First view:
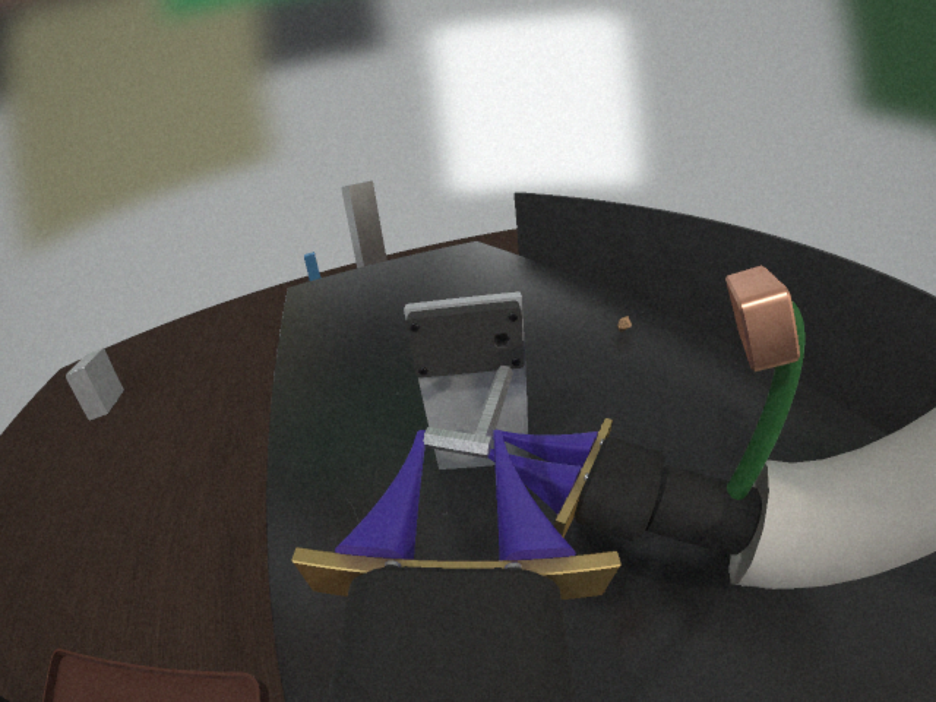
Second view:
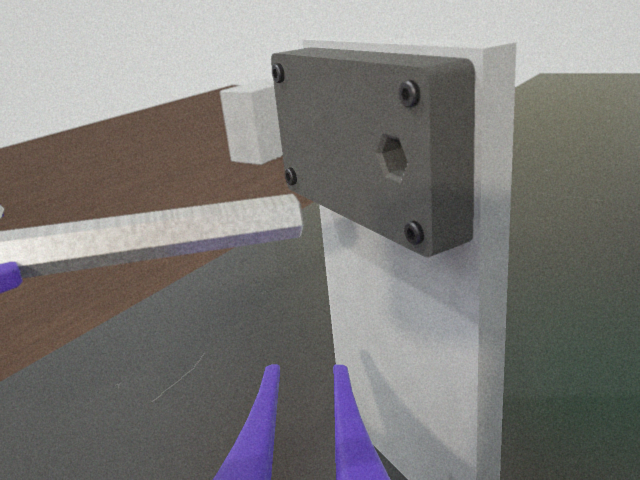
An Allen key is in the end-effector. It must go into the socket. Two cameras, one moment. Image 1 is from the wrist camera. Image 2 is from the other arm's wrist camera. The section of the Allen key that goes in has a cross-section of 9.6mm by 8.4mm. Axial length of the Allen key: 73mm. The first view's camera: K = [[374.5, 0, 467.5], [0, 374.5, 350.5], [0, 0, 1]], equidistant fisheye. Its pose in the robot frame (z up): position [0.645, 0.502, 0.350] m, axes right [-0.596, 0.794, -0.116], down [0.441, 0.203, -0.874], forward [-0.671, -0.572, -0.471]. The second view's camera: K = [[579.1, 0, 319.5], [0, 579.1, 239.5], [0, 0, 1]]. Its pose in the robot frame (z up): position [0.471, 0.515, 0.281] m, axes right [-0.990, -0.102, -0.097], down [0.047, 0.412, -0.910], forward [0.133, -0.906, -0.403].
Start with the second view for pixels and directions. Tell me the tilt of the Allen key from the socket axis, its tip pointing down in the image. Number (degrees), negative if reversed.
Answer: 8
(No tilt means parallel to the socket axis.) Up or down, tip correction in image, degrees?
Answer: Up 8°
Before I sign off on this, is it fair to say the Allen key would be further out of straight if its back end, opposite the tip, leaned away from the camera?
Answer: Yes
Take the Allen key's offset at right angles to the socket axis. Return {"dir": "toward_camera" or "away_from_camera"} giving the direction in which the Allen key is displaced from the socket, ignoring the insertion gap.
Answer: {"dir": "away_from_camera"}
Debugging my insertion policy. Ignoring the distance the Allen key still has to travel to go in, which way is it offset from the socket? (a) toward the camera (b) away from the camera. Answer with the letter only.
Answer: b
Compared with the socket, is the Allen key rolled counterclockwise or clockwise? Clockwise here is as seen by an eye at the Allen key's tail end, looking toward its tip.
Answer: Clockwise
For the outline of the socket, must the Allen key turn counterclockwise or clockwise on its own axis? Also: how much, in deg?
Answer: Counterclockwise, 6°
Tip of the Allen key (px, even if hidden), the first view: [505, 371]
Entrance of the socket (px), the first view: [501, 340]
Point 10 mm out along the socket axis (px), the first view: [502, 348]
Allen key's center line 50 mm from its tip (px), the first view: [487, 422]
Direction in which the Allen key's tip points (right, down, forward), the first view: [0.25, -0.43, 0.87]
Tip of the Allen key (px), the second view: [298, 215]
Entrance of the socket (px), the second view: [391, 158]
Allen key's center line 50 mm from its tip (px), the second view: [54, 249]
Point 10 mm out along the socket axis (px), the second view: [356, 167]
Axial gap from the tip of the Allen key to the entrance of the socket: 25.7 mm
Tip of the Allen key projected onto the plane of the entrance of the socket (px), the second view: [392, 186]
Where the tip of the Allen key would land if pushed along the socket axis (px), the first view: [501, 350]
